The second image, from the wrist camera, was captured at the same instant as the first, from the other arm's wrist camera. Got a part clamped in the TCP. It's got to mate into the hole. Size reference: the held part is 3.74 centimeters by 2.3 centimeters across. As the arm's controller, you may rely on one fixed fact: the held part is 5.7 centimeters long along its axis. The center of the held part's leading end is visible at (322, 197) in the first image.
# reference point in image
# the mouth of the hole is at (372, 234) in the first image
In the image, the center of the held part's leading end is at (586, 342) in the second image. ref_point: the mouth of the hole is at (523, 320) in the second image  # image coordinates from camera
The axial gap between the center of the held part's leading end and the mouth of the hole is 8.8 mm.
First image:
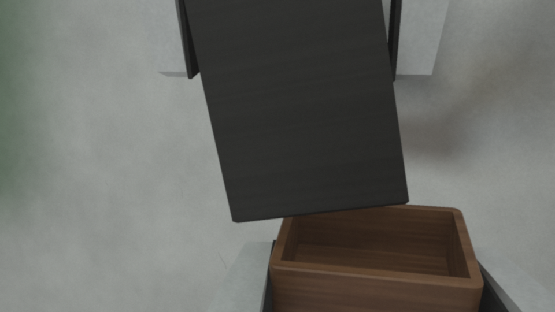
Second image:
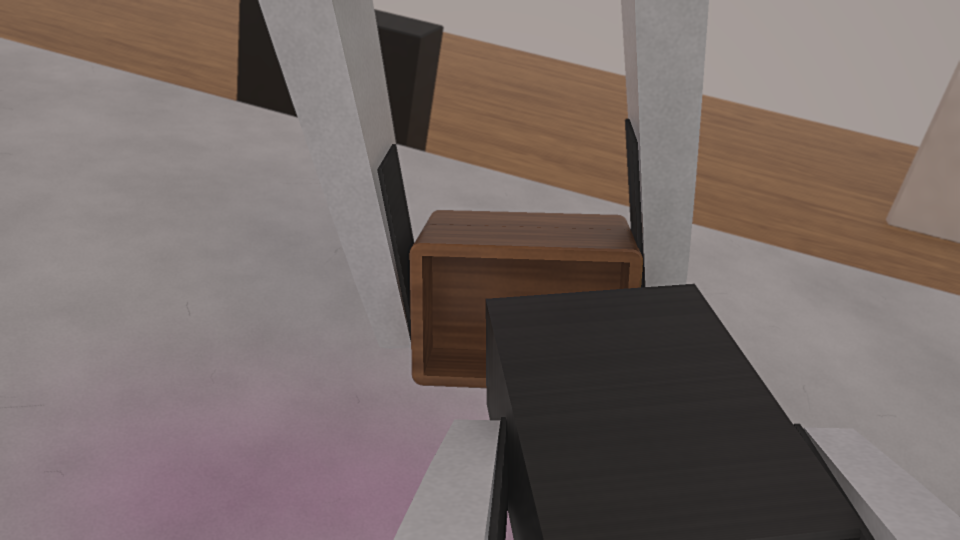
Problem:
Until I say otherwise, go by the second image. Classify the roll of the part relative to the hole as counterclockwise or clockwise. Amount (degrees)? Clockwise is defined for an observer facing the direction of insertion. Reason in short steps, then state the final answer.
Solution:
Across its tip, its midline runs from (489, 350) to (681, 335)
Matched to the hole, that would run from (489, 348) to (681, 337)
So it's rolled about 1° counterclockwise
So: 1° counterclockwise
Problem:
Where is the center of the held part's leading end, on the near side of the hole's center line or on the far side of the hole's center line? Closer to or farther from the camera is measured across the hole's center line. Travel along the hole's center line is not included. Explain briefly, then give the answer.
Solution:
The second image: tip at (586, 342), hole at (523, 320)
The first image: tip at (322, 197), hole at (372, 234)
Let g be the gap along the axis, d the offset away from the second image's camera, and s the offset to the right in the second image
s ≈ 11.8 mm
In the second image it looks 3.1 mm out along the axis: 0.36 g + 0.93 d - 0.1 s = 3.1
In the first image it looks 7.2 mm out along the axis: 0.82 g + 0.58 d - 0.06 s = 7.2
Solving: g = 8.8 mm, d = 1.2 mm
So: far side
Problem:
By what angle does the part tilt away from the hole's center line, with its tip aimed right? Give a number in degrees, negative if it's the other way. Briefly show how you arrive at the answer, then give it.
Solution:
Tip at (586, 342)
30 mm back along its center line: (634, 456)
If it were straight, that would be at (597, 420)
The difference has a component of 36.7 px right
At about 6.81 px/mm, that's 36.7 / 6.81 = 5.4 mm
Its rear end leans asin(5.4 / 30) = 10° that way, so its tip points left
So: -10
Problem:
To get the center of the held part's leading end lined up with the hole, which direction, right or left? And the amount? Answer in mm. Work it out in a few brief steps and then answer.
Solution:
Tip at (586, 342), hole at (523, 320)
Gap along the axis ≈ 8.8 mm
Pushed straight in, it lands at (584, 325)
Its miss has a component of 60.8 px right
Scale that way ≈ 5.18 px/mm
Offset = 60.8 / 5.18 = 11.7 mm
So: 11.7 mm left
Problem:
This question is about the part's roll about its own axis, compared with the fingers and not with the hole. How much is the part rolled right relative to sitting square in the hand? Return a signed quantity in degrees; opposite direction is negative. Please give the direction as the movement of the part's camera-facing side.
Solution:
+1
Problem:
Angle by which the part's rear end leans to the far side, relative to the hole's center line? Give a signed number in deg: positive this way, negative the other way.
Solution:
+13
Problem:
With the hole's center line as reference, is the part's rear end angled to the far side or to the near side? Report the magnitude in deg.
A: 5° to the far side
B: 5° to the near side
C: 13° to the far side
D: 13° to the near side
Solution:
C
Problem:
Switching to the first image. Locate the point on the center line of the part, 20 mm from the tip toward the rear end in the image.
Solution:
(307, 113)
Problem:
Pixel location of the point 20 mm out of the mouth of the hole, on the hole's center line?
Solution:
(377, 158)
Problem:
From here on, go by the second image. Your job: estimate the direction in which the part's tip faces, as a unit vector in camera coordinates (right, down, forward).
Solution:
[-0.12, -0.49, 0.86]
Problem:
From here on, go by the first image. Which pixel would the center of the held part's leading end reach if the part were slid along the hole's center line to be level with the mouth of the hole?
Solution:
(322, 229)
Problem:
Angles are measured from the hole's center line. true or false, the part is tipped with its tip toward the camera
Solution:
true
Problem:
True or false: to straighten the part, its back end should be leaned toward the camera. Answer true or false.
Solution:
true
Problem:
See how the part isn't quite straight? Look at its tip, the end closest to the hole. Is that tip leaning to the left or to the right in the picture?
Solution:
Right
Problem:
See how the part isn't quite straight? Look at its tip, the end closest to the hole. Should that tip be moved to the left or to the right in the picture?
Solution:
Left
